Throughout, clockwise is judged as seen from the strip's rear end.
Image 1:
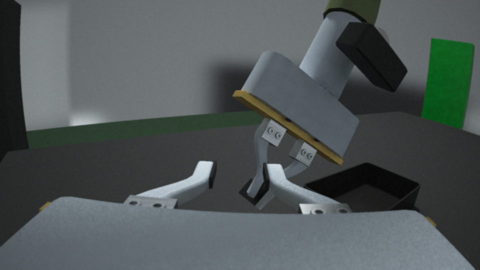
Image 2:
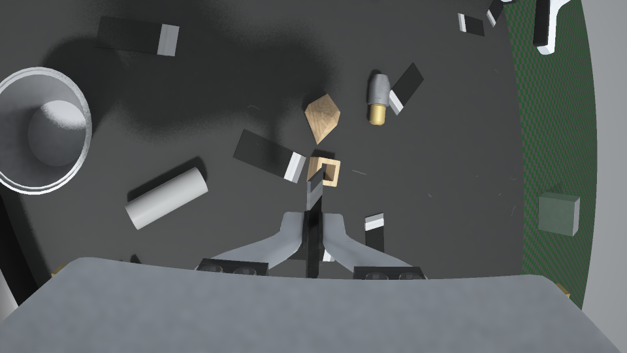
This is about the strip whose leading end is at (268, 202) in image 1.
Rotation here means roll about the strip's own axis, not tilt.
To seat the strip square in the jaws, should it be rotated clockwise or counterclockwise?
Clockwise

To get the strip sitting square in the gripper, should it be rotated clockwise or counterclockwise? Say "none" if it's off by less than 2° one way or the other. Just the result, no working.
Clockwise
